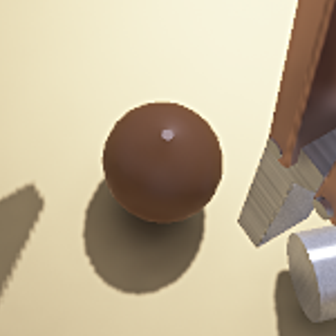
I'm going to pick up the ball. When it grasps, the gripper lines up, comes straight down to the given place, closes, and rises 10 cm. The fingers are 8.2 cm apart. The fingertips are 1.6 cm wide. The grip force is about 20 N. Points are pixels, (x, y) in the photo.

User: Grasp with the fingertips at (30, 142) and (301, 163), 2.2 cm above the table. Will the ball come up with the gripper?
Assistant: Yes
